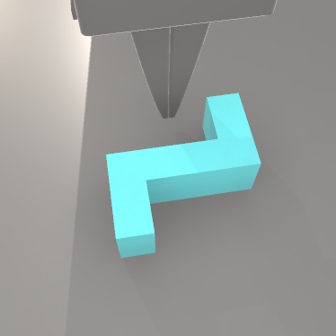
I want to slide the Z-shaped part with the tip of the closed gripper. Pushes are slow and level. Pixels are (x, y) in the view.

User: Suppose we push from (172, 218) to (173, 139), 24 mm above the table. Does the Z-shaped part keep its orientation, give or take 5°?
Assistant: No
